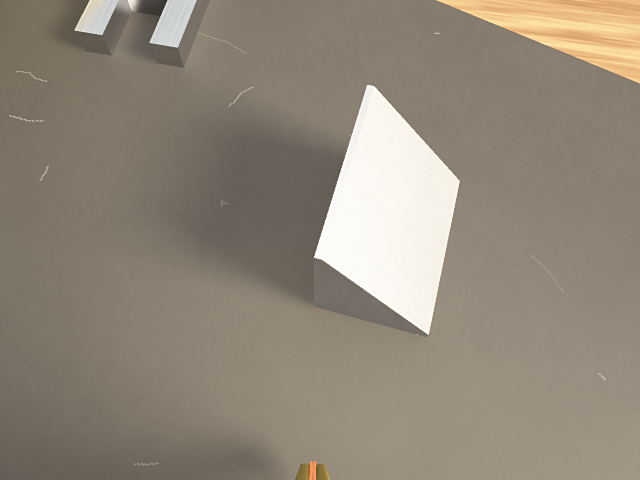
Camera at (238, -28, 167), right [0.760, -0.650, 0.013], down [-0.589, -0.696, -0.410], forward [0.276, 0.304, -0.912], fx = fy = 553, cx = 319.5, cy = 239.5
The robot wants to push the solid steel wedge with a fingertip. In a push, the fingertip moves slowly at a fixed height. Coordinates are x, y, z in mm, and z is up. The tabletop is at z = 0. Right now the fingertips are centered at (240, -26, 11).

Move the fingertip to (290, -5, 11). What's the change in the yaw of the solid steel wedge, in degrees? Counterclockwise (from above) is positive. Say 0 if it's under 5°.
7

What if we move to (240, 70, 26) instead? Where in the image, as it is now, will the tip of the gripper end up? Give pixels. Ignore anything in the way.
(96, 199)
